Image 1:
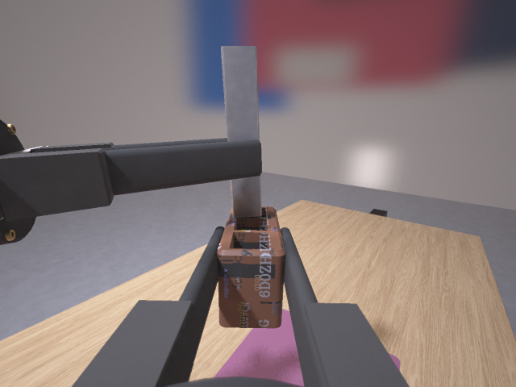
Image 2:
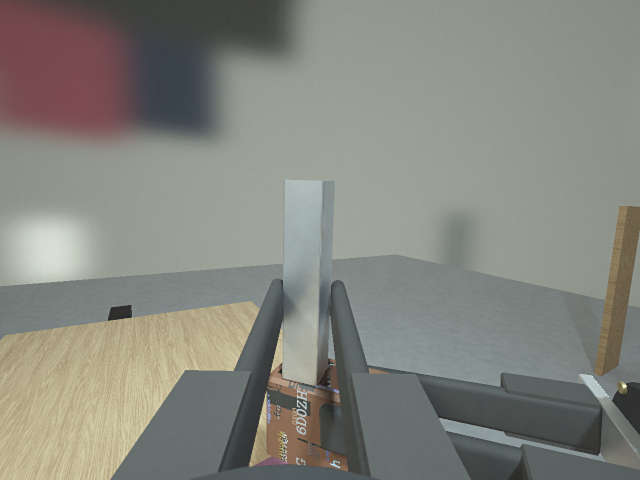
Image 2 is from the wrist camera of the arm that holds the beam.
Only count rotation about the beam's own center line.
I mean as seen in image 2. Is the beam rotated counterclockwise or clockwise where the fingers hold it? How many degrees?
clockwise, 18.8°

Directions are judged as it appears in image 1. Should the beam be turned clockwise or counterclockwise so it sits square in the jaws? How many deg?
counterclockwise, 18.8°
